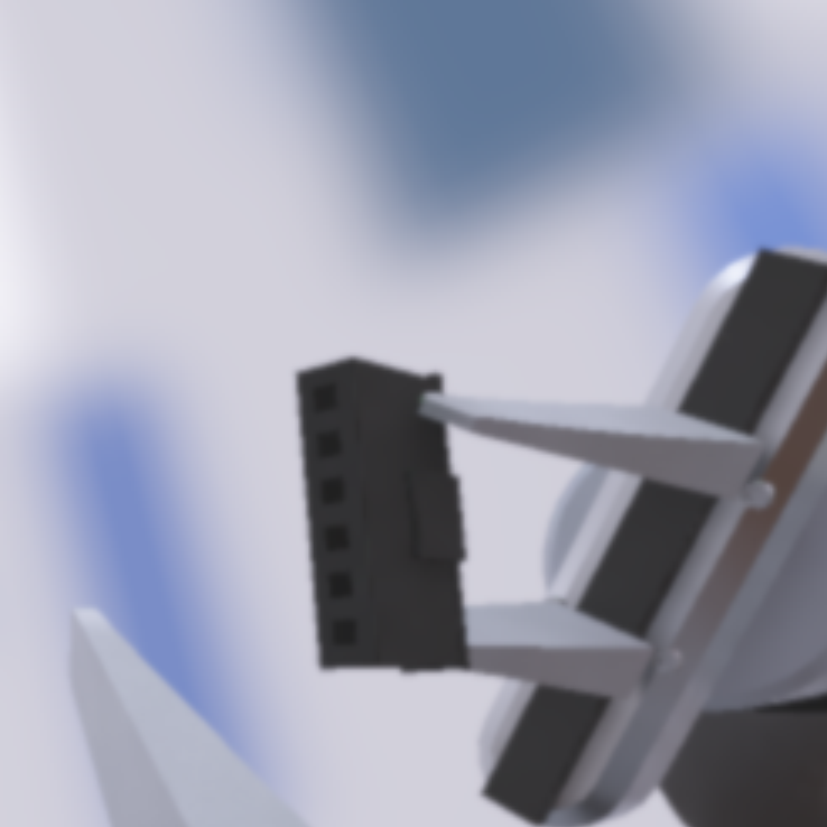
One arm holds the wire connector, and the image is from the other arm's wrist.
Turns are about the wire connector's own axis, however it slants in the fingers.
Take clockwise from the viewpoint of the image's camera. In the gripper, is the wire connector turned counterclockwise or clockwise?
Counterclockwise
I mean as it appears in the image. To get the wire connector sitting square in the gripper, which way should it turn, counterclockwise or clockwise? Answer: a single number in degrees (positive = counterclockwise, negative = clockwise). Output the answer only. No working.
-31.6
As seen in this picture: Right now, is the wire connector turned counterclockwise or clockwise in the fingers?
Counterclockwise
